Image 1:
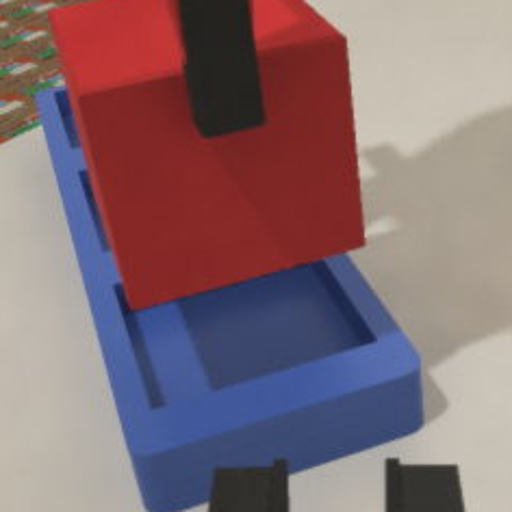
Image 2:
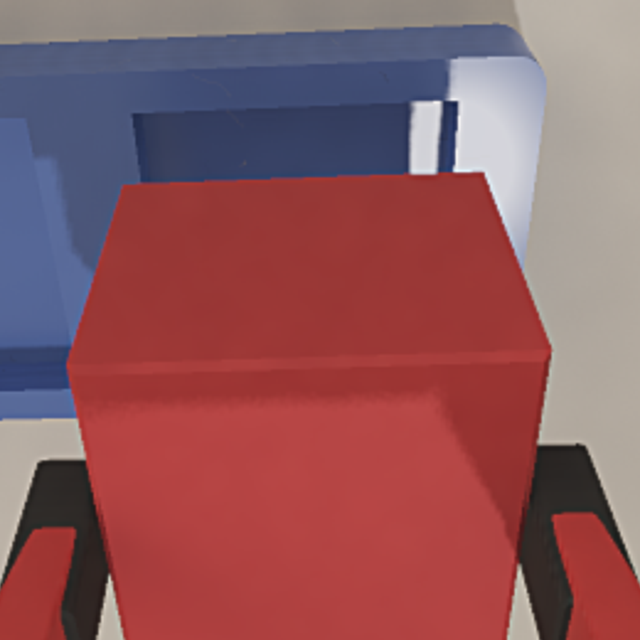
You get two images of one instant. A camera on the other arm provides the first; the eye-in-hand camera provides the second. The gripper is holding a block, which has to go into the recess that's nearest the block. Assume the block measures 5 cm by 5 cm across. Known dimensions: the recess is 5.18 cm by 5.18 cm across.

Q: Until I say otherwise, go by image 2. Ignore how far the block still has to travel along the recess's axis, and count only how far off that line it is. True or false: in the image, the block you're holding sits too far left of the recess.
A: False
